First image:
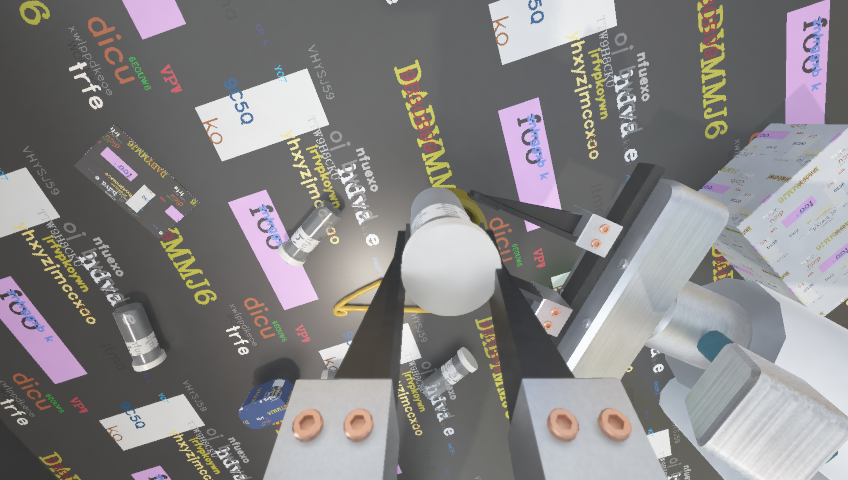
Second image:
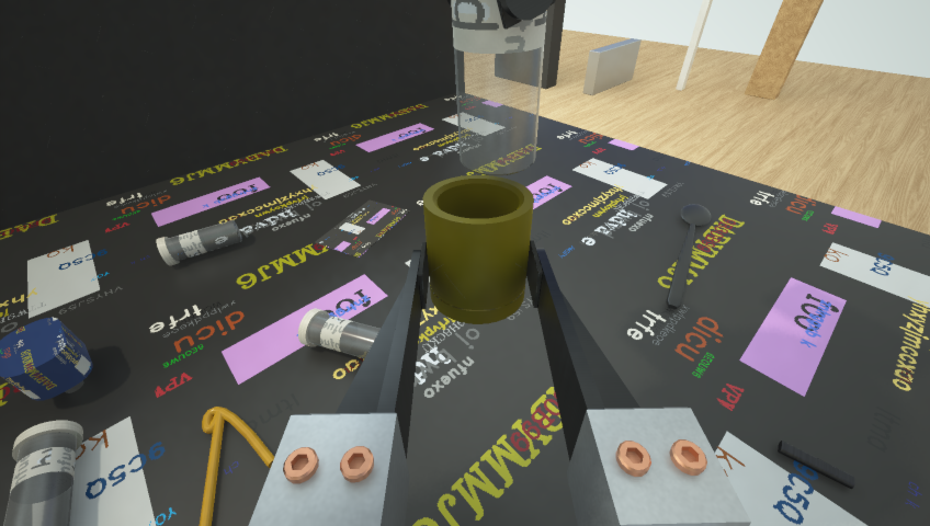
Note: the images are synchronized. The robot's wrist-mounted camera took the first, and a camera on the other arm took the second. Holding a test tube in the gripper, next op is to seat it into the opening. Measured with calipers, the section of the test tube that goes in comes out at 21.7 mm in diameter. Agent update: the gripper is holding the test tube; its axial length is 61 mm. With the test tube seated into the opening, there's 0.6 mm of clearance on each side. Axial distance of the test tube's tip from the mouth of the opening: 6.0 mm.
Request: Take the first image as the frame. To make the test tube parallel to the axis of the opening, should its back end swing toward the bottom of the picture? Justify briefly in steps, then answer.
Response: Tip at [436, 211]
50 mm back along its center line: [447, 256]
If it were straight, that would be at [439, 246]
The difference has a component of 9.6 px toward the bottom of the picture
At about 3.31 px/mm, that's 9.6 / 3.31 = 2.9 mm
Its back end leans asin(2.9 / 50) = 3° that way, so its tip points toward the top of the picture
Final answer: No
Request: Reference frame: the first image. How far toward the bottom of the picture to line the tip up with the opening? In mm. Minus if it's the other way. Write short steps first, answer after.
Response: Tip at [436, 211], opening at [453, 231]
Gap along the axis ≈ 6.0 mm
Pushed straight in, it lands at [436, 209]
Its miss has a component of 22.0 px toward the top of the picture
Scale that way ≈ 2.18 px/mm
Offset = 22.0 / 2.18 = 10.1 mm
Final answer: 10.1
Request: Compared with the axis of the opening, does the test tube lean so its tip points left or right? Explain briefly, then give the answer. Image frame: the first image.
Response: Tip at [436, 211]
50 mm back along its center line: [447, 256]
If it were straight, that would be at [439, 246]
The difference has a component of 8.6 px right
At about 3.47 px/mm, that's 8.6 / 3.47 = 2.5 mm
Its back end leans asin(2.5 / 50) = 3° that way, so its tip points left
Final answer: Left
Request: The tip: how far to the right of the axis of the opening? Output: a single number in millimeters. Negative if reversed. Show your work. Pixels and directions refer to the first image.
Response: Tip at [436, 211], opening at [453, 231]
Gap along the axis ≈ 6.0 mm
Pushed straight in, it lands at [436, 209]
Its miss has a component of 18.0 px left
Scale that way ≈ 2.24 px/mm
Offset = 18.0 / 2.24 = 8.0 mm
Final answer: -8.0
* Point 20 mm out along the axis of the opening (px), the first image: [457, 243]
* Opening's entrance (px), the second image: [478, 196]
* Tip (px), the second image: [497, 160]
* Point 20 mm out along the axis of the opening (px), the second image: [479, 122]
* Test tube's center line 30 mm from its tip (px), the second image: [498, 44]
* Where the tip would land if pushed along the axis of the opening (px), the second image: [496, 179]
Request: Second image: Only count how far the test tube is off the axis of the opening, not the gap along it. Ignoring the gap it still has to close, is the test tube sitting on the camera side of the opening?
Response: No
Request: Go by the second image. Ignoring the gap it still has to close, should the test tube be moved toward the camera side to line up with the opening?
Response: Yes
